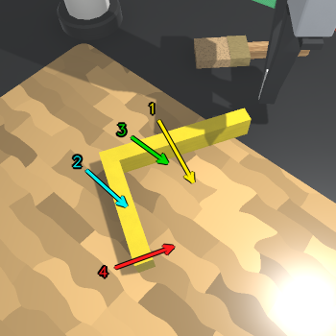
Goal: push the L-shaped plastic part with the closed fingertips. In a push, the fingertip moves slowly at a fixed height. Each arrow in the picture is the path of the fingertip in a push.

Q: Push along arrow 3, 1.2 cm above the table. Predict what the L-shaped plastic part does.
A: It slides, and turns clockwise by about 15° (seen from above).
